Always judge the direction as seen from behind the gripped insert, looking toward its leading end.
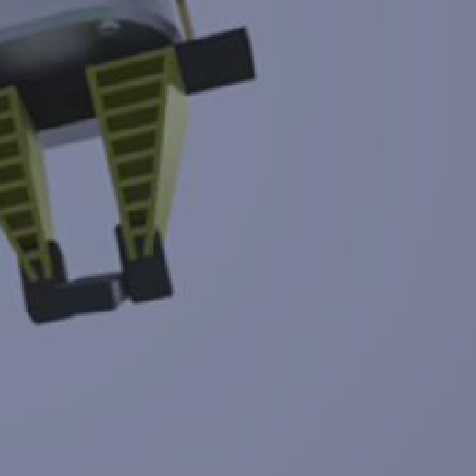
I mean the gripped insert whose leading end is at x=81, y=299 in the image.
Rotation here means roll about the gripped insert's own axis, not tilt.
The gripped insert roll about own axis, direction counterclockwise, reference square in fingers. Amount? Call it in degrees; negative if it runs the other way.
4.8
